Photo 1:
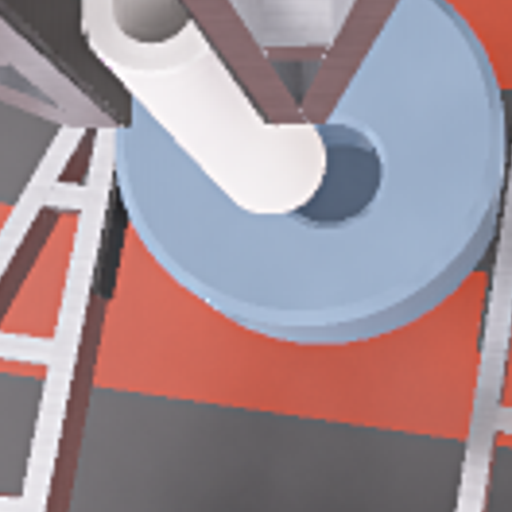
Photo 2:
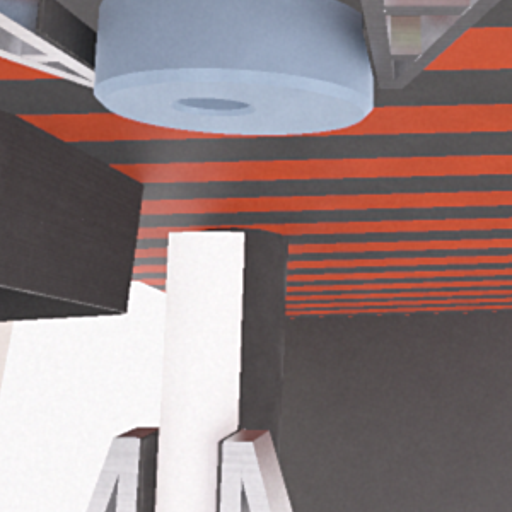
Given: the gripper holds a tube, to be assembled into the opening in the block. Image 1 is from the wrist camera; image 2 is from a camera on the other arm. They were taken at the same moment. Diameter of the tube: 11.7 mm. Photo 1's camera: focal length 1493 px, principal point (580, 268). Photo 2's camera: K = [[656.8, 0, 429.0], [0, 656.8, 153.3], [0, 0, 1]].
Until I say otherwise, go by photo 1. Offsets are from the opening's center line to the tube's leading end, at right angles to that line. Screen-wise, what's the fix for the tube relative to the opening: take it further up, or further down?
Take it further up on the screen.
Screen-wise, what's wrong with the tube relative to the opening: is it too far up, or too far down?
It's too far down on the screen.
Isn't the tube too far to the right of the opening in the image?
No
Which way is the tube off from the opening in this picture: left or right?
left
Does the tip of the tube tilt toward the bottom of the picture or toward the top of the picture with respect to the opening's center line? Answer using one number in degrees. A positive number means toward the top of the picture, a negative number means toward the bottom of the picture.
0
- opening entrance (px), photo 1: (328, 170)
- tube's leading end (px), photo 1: (271, 161)
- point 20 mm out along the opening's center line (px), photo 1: (298, 122)
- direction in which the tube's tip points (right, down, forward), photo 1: [0.00, 0.20, 0.98]
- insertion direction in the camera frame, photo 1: [0.00, 0.20, 0.98]
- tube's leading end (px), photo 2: (207, 233)
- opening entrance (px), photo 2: (213, 107)
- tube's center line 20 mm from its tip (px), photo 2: (202, 358)
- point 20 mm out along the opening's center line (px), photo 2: (208, 220)
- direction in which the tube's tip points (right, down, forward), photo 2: [-0.01, -0.99, 0.15]
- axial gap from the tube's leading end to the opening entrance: 22.4 mm
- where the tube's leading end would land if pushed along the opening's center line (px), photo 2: (212, 100)
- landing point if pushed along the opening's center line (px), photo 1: (308, 211)
